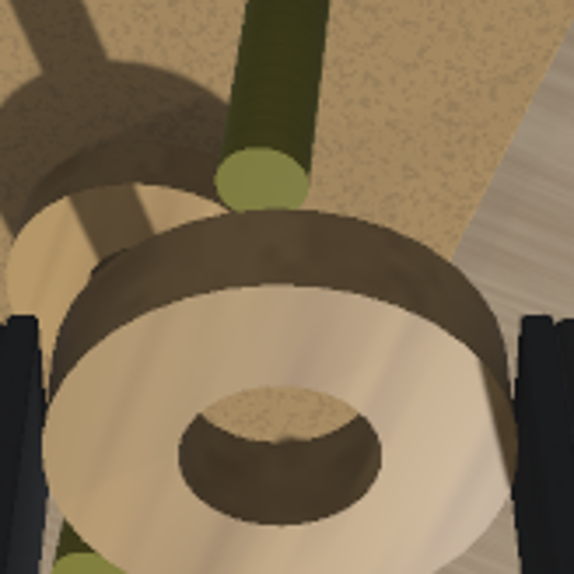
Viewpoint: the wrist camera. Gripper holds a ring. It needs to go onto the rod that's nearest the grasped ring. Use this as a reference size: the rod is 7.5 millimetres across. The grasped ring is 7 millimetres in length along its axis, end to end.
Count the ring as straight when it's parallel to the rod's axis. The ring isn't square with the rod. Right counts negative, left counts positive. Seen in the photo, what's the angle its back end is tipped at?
-5°

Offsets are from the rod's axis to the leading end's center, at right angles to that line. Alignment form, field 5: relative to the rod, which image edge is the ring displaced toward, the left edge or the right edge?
Right edge

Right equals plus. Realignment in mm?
-3 mm

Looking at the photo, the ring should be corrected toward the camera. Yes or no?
No

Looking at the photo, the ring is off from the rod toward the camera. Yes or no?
Yes
